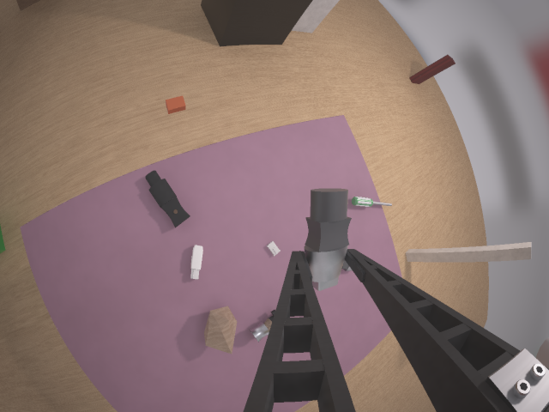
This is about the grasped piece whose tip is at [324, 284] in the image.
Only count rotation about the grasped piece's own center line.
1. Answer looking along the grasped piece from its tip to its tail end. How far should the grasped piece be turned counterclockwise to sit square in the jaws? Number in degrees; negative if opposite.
25
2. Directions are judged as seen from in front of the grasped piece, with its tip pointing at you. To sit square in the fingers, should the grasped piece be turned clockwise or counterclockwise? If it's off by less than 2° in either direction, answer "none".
Counterclockwise
